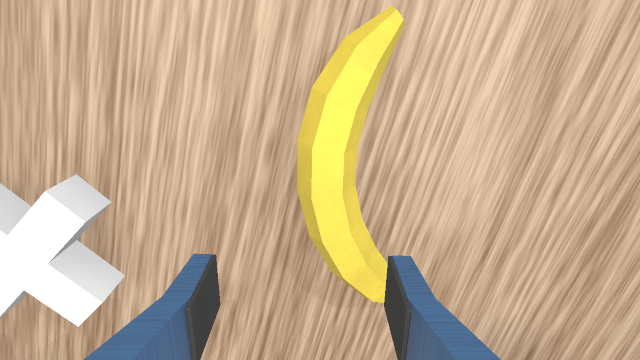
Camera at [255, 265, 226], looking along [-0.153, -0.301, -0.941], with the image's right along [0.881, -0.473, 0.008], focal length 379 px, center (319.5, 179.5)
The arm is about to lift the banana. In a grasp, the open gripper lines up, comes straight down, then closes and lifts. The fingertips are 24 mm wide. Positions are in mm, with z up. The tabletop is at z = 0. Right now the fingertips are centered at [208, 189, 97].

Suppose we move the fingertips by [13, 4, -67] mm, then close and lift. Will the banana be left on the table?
Yes

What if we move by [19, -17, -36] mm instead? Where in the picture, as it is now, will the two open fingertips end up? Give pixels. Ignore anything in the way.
[287, 247] and [422, 248]

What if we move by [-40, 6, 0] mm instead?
[129, 308] and [292, 309]

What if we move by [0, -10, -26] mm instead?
[243, 262] and [384, 264]

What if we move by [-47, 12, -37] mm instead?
[145, 255] and [279, 257]

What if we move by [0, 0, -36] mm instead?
[236, 236] and [373, 238]

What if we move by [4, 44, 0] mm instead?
[161, 185] and [345, 187]

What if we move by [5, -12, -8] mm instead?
[249, 285] and [406, 286]

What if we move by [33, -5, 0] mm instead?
[297, 254] and [468, 256]
